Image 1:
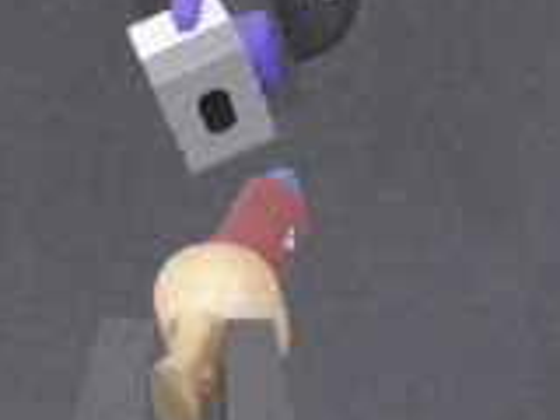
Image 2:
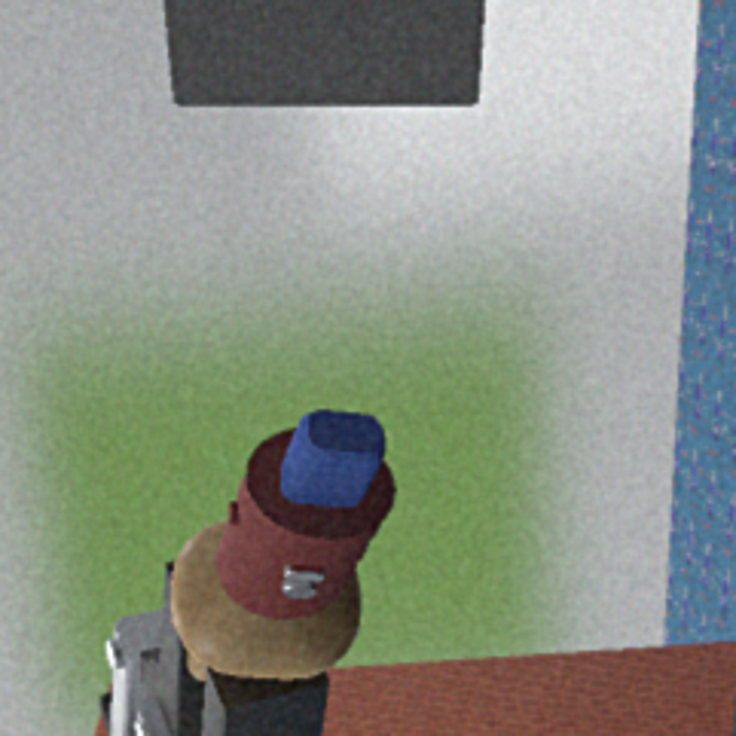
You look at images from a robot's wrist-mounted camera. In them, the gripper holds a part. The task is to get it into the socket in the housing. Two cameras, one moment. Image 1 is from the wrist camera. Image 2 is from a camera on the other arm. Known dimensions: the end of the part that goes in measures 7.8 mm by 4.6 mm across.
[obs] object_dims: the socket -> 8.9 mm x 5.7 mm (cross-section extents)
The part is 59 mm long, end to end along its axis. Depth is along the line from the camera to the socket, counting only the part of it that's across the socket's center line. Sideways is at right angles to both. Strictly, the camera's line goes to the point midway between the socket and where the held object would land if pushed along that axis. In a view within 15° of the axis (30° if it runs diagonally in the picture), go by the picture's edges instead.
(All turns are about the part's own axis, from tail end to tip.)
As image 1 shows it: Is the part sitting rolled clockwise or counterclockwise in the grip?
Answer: counterclockwise
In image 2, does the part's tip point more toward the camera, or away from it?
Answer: toward
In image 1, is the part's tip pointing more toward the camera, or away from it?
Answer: away
